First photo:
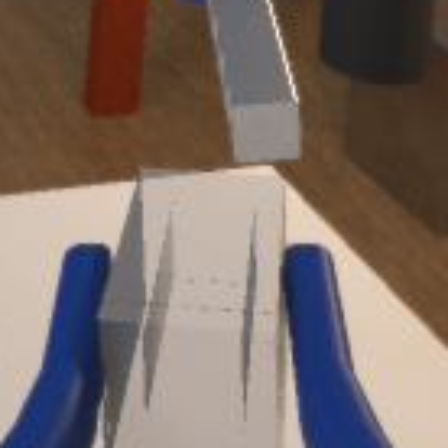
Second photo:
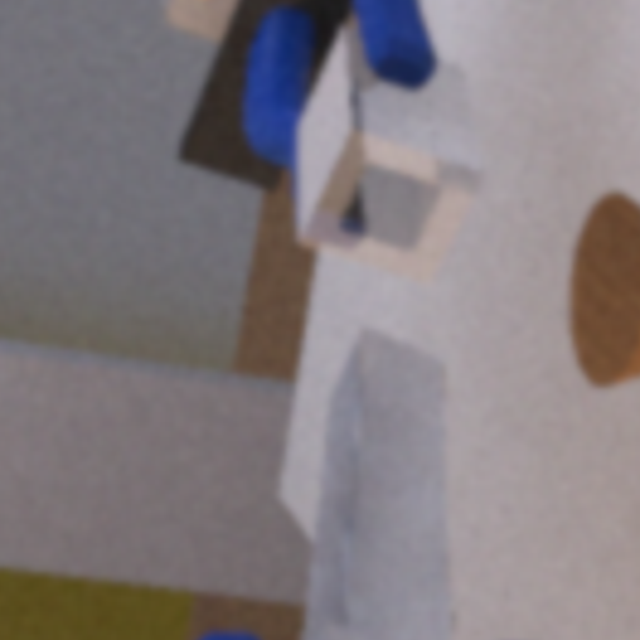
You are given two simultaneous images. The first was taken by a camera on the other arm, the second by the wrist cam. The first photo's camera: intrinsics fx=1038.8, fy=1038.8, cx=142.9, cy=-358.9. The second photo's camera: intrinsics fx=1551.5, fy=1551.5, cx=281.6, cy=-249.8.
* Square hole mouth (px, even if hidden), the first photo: [214, 241]
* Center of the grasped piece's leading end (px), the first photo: [266, 132]
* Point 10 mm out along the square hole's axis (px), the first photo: [221, 190]
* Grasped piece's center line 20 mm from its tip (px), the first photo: [246, 45]
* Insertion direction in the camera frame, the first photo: [-0.16, 0.07, -0.98]
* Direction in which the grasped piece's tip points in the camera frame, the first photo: [0.04, 0.23, -0.97]
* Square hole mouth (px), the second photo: [391, 208]
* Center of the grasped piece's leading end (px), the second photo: [385, 381]
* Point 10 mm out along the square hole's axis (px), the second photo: [397, 261]
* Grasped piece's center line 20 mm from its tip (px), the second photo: [382, 485]
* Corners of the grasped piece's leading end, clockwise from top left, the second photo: [362, 324], [444, 361], [408, 438], [327, 401]
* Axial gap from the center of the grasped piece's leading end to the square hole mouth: 23.8 mm
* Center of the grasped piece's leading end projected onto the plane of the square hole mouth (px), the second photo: [373, 241]
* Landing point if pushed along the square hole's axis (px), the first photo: [257, 242]
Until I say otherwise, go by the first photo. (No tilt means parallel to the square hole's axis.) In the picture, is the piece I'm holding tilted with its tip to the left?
No
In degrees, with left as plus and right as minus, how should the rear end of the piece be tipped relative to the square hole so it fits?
-13°
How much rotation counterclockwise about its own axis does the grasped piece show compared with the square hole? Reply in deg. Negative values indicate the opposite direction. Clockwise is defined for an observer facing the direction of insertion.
-1
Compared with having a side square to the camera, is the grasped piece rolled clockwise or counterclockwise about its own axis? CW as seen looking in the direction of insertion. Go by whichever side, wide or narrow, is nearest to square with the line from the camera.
Counterclockwise
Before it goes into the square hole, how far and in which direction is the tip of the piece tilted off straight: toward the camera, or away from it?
8° away from the camera
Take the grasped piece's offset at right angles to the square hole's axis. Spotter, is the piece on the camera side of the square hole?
Yes
